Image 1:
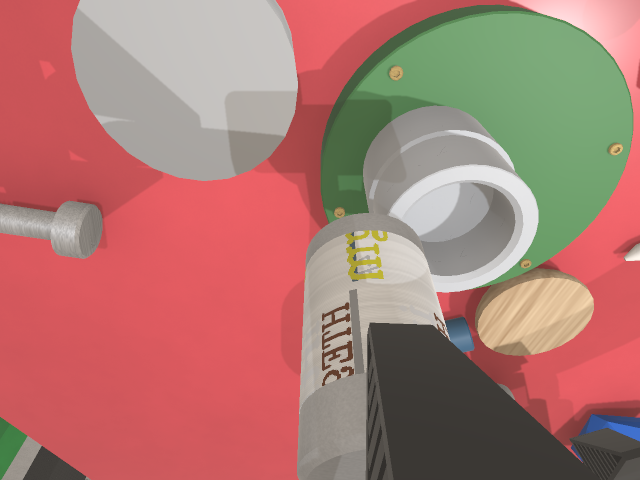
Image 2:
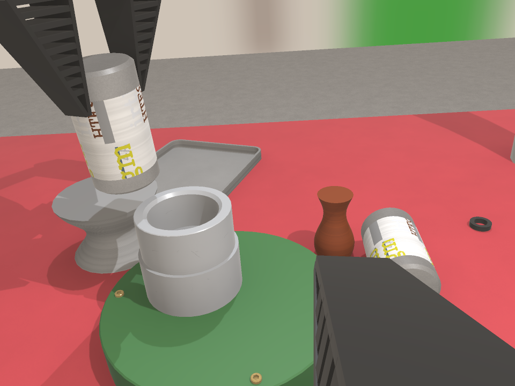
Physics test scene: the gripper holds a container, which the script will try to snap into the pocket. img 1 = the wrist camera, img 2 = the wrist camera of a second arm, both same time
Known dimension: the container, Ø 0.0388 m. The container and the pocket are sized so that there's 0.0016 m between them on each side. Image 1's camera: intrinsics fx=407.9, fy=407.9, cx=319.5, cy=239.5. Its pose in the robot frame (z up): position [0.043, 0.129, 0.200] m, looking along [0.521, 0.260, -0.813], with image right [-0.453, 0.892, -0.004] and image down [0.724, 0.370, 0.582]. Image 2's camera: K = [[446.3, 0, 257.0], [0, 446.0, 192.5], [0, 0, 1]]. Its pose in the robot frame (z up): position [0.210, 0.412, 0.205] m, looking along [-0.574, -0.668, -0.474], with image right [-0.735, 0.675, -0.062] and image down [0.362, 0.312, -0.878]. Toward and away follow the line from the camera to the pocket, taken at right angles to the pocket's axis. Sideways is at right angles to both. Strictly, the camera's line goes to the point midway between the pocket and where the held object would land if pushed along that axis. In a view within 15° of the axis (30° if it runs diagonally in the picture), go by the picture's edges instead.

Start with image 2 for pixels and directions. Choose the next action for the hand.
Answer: Tilt the container's rear end 2° right and 4° to the far side, pivoting on its leading end. Shift the container 27.6 mm right and 23.0 mm to the near side. Then guide it straight in.
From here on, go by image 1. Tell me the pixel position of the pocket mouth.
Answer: [458, 236]
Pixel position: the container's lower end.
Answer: [363, 256]
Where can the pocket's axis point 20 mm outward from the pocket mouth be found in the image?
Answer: [474, 271]
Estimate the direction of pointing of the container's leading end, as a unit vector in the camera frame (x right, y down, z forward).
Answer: [0.00, -0.64, 0.77]
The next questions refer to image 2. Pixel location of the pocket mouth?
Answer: [182, 208]
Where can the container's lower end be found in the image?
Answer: [127, 178]
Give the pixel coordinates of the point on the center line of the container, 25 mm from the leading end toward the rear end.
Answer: [117, 140]
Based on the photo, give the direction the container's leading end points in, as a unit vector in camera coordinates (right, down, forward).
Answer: [0.09, 0.84, 0.53]
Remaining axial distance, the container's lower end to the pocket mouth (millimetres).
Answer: 14.4 mm
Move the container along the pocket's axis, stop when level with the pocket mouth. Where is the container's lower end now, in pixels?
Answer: [132, 199]
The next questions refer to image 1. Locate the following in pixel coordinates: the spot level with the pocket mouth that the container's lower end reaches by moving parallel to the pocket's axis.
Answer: [360, 231]
